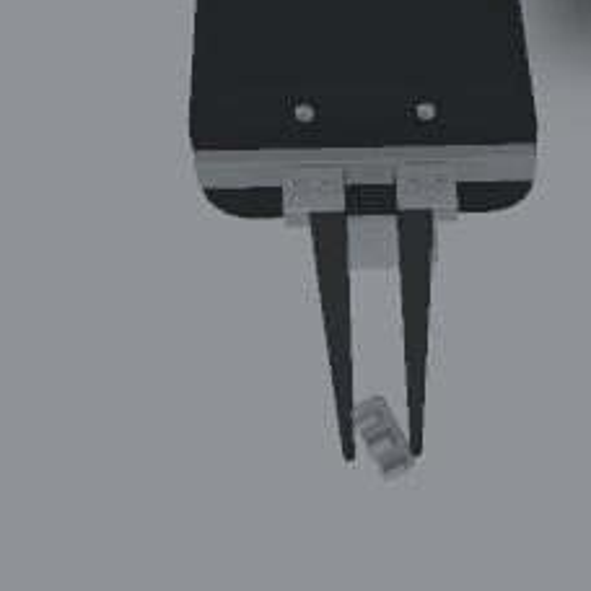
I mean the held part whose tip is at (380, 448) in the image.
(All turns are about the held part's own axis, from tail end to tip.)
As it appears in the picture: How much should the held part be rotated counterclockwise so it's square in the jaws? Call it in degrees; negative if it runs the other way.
-25
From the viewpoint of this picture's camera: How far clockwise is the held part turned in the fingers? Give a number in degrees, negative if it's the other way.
-25
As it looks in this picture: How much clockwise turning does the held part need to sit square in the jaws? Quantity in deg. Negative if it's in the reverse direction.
25
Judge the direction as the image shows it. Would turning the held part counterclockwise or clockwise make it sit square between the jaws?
Clockwise
